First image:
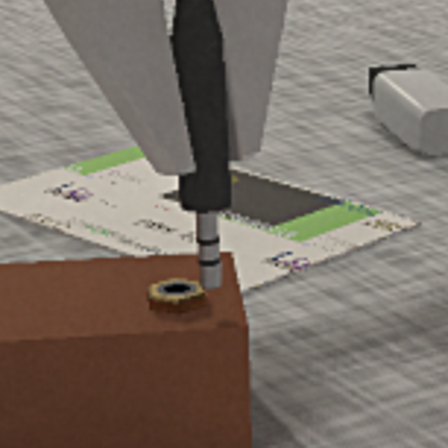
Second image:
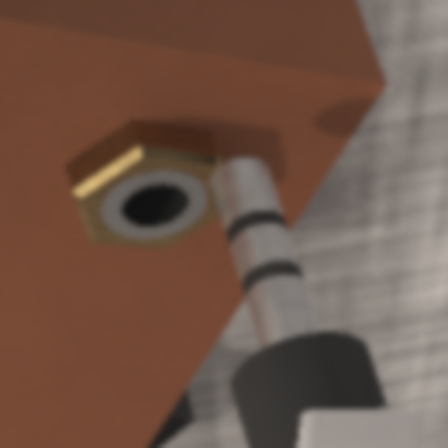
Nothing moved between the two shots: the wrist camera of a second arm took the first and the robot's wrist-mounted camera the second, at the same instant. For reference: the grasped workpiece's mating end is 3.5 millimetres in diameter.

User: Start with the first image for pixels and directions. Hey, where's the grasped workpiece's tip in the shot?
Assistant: (210, 287)
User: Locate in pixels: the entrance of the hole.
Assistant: (176, 288)
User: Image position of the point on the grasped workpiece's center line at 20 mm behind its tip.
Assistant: (203, 167)
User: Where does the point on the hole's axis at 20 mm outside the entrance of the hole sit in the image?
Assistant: (172, 169)
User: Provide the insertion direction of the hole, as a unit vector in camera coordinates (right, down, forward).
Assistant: [-0.02, 0.95, 0.32]
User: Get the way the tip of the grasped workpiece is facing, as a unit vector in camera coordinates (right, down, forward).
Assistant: [0.00, 0.94, 0.34]
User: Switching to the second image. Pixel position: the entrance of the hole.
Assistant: (155, 205)
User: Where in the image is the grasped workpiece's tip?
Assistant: (237, 169)
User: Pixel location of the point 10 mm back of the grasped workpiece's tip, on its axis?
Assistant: (282, 311)
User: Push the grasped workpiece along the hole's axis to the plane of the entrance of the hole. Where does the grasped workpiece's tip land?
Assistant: (232, 154)
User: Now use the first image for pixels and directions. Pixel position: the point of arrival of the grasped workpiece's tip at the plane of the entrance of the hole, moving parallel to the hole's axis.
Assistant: (210, 293)
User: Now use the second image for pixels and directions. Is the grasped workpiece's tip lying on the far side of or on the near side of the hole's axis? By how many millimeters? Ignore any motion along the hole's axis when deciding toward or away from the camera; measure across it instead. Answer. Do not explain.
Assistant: 3 mm to the near side
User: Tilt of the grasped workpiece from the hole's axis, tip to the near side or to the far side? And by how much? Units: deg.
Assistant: 2° to the near side
